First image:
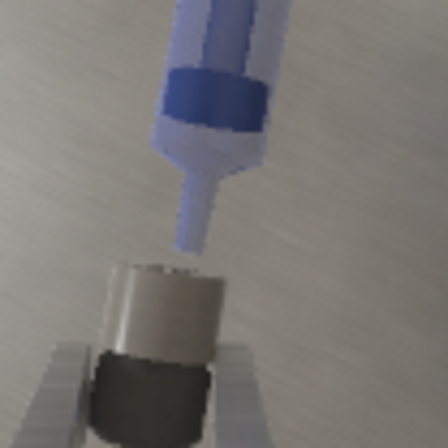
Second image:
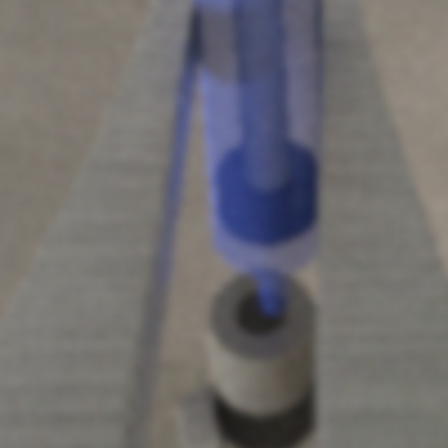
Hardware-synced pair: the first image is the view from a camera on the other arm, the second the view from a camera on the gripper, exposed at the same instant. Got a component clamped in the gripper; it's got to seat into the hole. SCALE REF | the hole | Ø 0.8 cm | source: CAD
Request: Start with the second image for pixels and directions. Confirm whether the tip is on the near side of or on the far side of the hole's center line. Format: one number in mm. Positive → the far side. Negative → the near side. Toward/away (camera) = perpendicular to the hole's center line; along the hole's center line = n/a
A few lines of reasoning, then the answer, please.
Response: The second image: tip at [275, 304], hole at [261, 312]
The first image: tip at [188, 252], hole at [171, 268]
Let g be the gap along the axis, d the offset away from the second image's camera, and s the offset to the right in the second image
s ≈ 2.1 mm
In the second image it looks 0.9 mm out along the axis: 0.61 g + 0.79 d - 0.01 s = 0.9
In the first image it looks 2.5 mm out along the axis: 1.0 g + 0.05 d - 0.01 s = 2.5
Solving: g = 2.6 mm, d = -0.8 mm
Final answer: -0.8
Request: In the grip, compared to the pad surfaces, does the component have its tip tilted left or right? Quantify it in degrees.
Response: 0 deg
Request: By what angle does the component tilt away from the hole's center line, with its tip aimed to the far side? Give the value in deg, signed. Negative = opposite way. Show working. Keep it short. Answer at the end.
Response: If it were straight, the component would be seen about 38° from end-on
It's seen about 42° from end-on
Its tail end leans 42 - 38 = 4° to the far side, so its tip points to the near side
Final answer: -4
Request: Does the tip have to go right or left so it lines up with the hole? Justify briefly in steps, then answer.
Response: Tip at [275, 304], hole at [261, 312]
Gap along the axis ≈ 2.6 mm
Pushed straight in, it lands at [276, 316]
Its miss has a component of 14.5 px right
Scale that way ≈ 6.86 px/mm
Offset = 14.5 / 6.86 = 2.1 mm
Final answer: Left
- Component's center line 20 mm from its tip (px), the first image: [214, 112]
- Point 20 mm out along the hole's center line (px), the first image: [195, 127]
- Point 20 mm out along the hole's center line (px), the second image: [255, 216]
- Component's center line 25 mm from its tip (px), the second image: [267, 171]
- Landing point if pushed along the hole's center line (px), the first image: [185, 271]
